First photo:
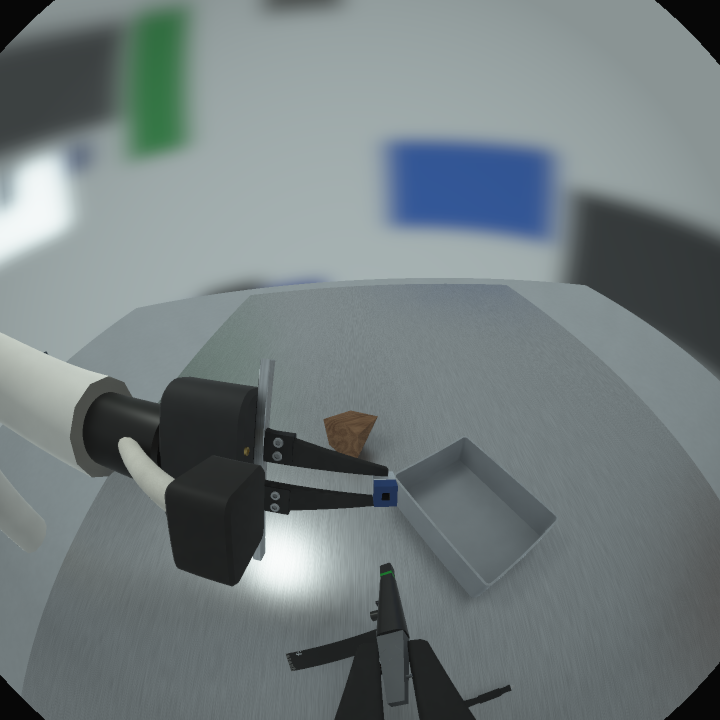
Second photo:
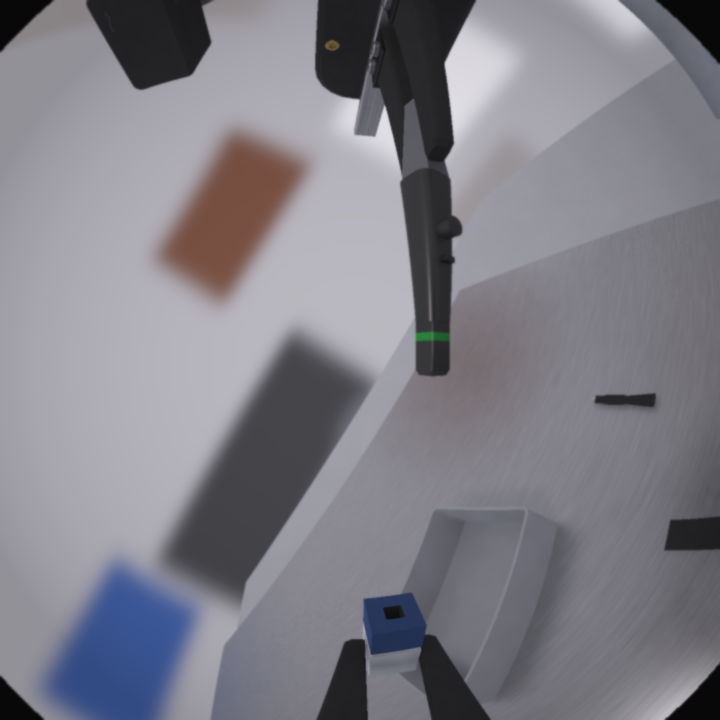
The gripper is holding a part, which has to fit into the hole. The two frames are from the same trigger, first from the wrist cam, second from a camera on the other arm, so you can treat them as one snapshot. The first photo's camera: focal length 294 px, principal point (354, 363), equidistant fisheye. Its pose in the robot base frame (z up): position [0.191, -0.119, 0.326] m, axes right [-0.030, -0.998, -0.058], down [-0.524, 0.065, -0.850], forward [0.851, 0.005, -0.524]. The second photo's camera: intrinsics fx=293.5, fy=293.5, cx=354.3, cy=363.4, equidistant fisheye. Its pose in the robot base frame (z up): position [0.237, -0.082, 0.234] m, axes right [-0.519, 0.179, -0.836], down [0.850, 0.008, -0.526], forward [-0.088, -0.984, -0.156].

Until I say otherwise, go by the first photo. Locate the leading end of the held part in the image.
(386, 566)
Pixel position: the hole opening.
(385, 496)
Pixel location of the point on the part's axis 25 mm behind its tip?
(390, 614)
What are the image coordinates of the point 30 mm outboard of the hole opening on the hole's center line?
(392, 524)
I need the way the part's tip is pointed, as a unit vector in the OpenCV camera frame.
[0.04, 0.00, 1.00]
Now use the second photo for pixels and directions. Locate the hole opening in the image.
(393, 612)
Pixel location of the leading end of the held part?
(432, 375)
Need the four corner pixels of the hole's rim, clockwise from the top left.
(382, 607), (400, 604), (405, 617), (386, 620)
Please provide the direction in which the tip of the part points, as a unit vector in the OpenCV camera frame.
[0.00, 1.00, 0.04]
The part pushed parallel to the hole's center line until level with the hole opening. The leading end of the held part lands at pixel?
(410, 623)
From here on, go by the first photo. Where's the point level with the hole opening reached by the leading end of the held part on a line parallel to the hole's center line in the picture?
(377, 501)
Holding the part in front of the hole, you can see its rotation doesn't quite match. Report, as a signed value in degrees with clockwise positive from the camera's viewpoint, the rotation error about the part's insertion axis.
-23 degrees
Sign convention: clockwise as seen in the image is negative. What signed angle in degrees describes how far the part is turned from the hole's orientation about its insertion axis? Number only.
23
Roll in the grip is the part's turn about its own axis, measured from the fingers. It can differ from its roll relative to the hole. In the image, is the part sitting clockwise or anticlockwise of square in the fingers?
anticlockwise
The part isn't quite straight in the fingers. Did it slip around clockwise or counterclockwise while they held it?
It slipped around counterclockwise, 23 degrees.
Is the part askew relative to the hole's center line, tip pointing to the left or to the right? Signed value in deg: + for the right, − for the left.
2
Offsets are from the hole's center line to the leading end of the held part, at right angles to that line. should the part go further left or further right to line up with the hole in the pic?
further right
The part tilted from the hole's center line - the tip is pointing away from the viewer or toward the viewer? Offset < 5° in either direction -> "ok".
ok
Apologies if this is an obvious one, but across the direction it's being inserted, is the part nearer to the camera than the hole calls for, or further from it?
further
